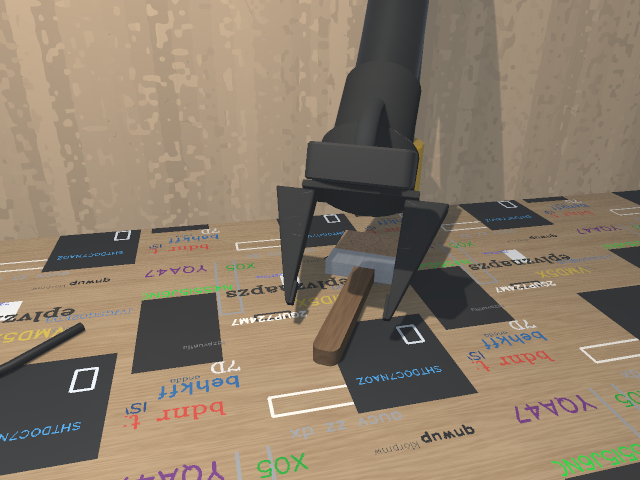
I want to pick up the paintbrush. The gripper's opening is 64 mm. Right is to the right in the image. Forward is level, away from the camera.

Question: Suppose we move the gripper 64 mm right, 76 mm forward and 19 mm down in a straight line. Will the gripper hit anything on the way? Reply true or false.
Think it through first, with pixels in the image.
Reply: Path of the gripper's tip: [336, 311] to [408, 281]
Height above the table: 21 mm to 2 mm
After 64 mm, a finger hits the paintbrush at [345, 283].
Answer: true
